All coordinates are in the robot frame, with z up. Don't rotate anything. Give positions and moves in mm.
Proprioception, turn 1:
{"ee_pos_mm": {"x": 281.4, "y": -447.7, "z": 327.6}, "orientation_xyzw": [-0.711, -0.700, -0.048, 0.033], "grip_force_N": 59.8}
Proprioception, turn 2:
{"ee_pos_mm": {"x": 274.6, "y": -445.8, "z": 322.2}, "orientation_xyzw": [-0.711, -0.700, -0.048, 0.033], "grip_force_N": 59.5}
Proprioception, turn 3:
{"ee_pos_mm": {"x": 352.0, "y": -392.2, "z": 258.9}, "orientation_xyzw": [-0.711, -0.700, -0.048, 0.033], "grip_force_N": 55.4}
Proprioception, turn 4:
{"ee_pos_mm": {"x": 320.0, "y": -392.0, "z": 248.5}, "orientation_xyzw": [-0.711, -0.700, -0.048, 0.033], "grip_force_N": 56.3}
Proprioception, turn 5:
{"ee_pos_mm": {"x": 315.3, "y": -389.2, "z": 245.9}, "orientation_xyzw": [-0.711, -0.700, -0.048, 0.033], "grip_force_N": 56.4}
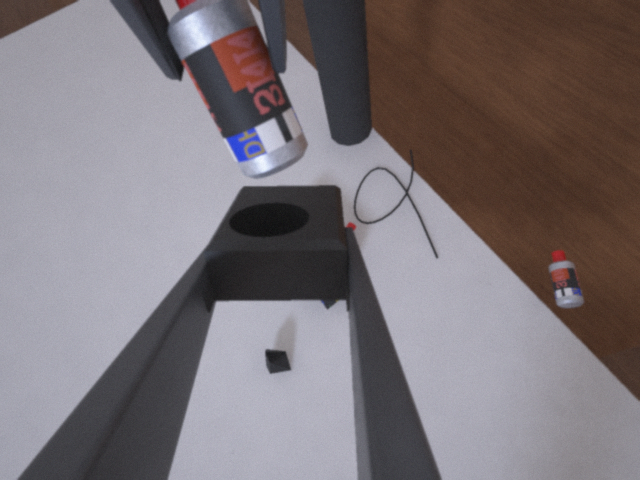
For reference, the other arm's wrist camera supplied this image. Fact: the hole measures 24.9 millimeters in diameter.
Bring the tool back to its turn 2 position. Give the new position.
{"x": 274.6, "y": -445.8, "z": 322.2}

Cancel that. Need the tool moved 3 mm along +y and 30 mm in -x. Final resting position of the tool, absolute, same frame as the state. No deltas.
{"x": 285.3, "y": -386.2, "z": 245.9}
